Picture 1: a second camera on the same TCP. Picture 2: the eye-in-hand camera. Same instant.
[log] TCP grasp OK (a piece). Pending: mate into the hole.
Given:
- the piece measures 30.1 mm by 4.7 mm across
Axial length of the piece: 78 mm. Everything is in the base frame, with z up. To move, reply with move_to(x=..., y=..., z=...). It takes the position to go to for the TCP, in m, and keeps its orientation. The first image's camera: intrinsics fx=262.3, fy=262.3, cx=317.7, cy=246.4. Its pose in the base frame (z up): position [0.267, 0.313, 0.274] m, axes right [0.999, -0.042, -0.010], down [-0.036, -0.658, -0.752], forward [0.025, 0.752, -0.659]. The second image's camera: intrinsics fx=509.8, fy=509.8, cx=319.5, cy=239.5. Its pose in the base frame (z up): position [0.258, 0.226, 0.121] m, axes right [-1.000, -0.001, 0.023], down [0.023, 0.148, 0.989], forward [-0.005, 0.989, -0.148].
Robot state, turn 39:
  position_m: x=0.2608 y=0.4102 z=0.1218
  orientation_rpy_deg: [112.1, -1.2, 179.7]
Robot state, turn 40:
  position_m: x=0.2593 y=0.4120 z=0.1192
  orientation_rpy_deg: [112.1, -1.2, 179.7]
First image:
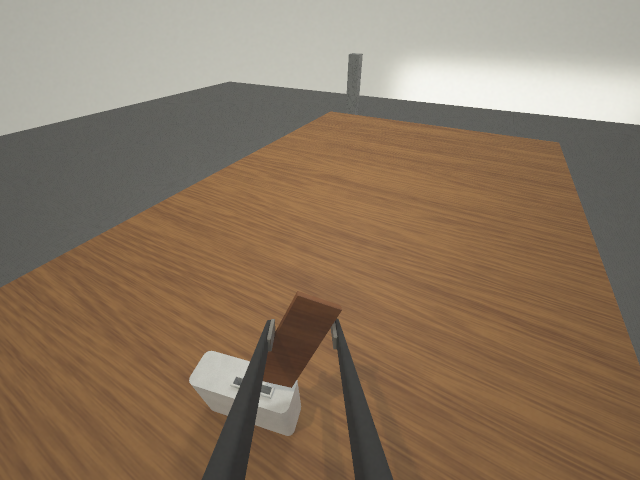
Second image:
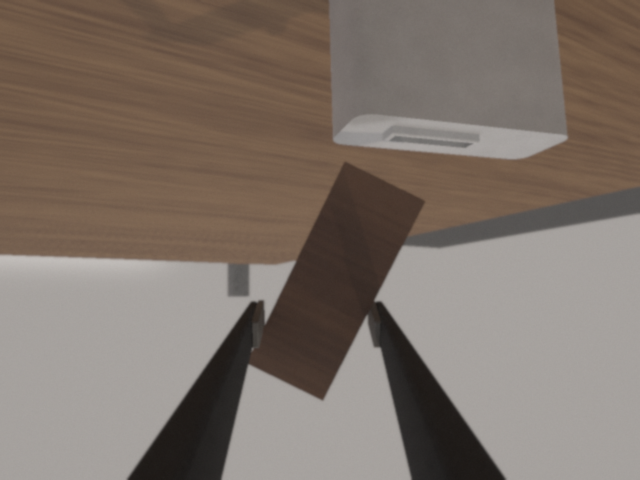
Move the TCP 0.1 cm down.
move_to(x=0.2593, y=0.4120, z=0.1182)
